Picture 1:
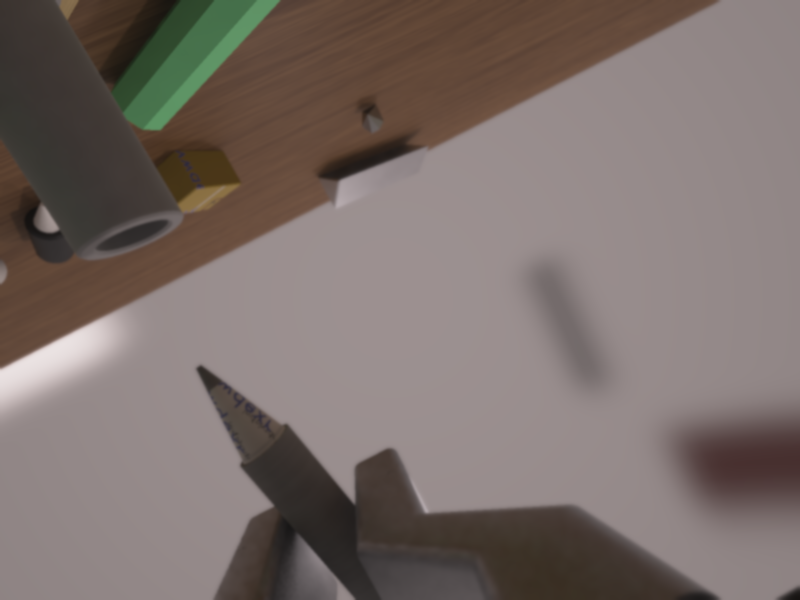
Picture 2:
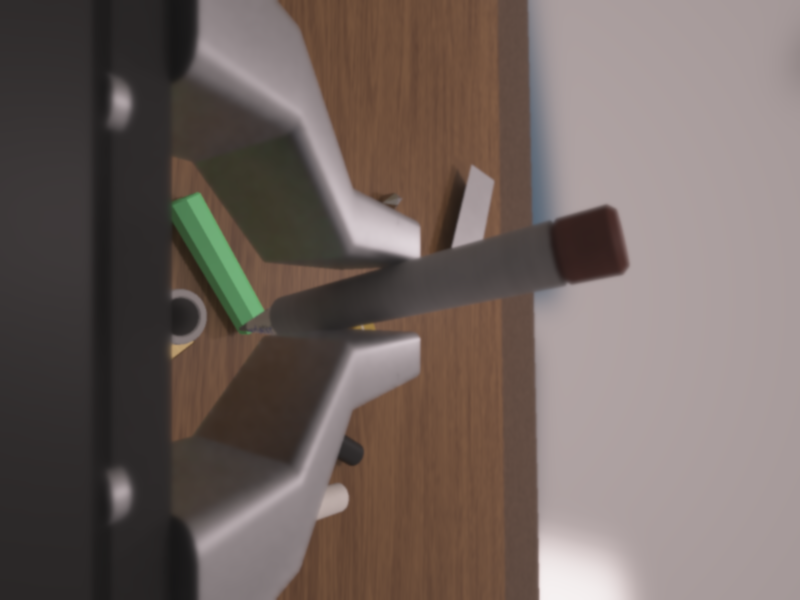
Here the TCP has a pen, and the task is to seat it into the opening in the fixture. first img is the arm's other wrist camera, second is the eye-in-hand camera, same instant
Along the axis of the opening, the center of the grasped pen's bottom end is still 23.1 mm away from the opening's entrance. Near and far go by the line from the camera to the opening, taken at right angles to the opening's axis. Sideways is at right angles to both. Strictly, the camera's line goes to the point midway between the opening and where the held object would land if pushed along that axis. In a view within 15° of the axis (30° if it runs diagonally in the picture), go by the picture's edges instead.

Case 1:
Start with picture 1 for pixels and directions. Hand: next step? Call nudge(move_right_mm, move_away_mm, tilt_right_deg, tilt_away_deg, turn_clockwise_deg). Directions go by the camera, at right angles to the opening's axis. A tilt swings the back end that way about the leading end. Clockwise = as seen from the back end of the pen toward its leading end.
nudge(2.3, -3.9, -7, 4, 0)
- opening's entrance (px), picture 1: (135, 237)
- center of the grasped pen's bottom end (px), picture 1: (198, 366)
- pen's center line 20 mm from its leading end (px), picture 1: (270, 451)
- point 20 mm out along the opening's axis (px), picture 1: (201, 344)
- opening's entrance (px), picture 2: (181, 316)
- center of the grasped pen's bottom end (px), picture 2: (240, 328)
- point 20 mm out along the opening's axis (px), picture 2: (224, 315)
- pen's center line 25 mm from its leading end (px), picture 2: (307, 313)
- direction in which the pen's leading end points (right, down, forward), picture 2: [-0.82, 0.19, 0.55]
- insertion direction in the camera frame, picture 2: [-0.84, 0.04, 0.54]
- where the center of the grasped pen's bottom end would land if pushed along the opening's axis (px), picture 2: (190, 328)
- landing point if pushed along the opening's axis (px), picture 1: (123, 248)
